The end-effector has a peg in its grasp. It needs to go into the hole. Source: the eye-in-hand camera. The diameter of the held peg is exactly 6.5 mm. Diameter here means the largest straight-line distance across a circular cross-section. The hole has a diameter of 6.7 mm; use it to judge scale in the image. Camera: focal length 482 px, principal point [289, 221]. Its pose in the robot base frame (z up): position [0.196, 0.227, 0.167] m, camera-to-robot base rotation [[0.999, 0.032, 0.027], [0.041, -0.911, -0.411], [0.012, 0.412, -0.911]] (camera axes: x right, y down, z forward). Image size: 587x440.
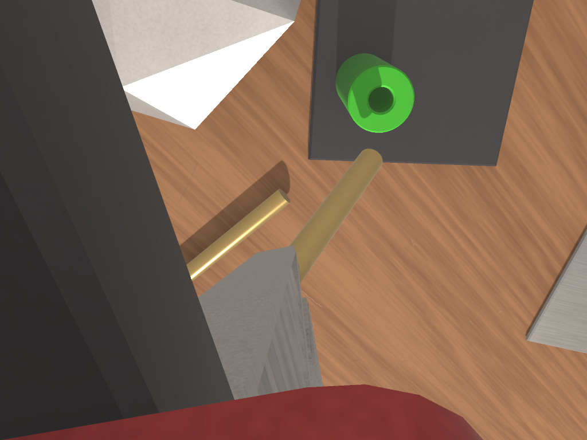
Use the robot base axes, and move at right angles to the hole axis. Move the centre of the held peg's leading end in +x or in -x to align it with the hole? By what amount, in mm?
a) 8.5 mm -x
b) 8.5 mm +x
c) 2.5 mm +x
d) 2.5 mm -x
c
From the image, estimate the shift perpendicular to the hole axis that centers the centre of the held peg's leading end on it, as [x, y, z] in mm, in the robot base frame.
[2.5, 14.1, 0.0]
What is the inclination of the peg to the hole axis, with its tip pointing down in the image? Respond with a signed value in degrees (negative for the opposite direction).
-16
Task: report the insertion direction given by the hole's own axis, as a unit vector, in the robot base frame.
[0.00, 0.00, -1.00]
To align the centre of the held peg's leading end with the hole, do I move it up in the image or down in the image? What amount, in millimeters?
13.9 mm up
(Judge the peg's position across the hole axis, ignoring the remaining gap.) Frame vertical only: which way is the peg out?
Toward the bottom
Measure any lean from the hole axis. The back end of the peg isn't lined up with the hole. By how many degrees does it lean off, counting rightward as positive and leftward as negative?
-29°
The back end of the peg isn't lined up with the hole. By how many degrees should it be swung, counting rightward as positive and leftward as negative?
+29°
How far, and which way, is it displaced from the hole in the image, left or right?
3.0 mm left
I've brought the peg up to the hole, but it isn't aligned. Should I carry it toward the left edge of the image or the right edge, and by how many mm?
The right edge, 3.0 mm
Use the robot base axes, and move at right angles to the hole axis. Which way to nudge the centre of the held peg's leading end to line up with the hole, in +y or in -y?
+y
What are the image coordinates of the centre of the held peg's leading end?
[371, 159]
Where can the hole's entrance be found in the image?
[381, 100]
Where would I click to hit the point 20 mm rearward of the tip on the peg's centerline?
[339, 202]
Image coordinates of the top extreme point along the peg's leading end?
[370, 148]
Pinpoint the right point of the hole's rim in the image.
[393, 100]
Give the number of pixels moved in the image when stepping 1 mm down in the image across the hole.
3.8
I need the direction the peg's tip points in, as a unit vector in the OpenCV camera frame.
[0.48, -0.59, 0.65]
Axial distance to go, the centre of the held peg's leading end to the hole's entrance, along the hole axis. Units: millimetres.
7.6 mm
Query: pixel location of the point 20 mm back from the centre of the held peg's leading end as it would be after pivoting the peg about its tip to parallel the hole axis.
[385, 185]
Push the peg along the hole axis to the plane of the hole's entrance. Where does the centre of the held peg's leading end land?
[366, 151]
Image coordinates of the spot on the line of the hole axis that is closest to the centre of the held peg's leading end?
[386, 105]
